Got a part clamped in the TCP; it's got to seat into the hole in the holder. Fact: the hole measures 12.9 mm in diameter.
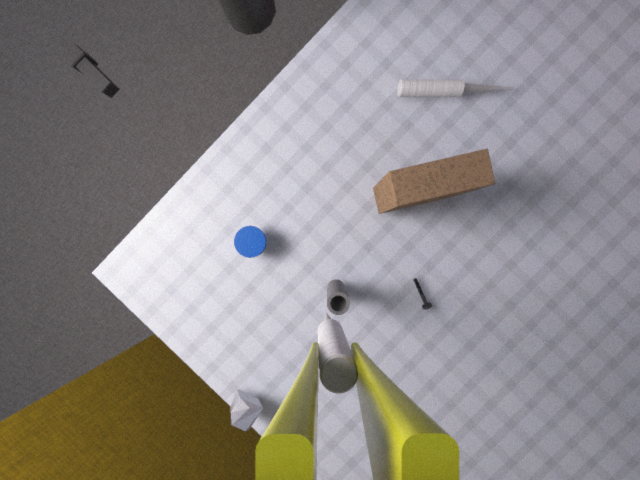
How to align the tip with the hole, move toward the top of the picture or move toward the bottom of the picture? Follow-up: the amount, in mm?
Up, 7 mm
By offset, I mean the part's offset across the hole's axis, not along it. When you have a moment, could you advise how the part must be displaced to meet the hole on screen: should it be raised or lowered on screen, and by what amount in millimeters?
Raised, 7 mm
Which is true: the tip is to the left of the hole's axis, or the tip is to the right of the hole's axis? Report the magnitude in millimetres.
Left, 9 mm
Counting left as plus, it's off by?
9 mm
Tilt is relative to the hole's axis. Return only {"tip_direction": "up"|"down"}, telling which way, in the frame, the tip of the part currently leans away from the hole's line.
{"tip_direction": "down"}
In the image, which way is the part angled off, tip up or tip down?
Tip down
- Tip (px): (326, 313)
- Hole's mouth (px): (338, 303)
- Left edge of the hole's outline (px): (330, 303)
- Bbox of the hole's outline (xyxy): [330, 295, 346, 311]
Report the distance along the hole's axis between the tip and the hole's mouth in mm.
Hard to tell from nearly end-on: probably 0 to 6 mm. A side view would help.
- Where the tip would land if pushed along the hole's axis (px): (326, 312)
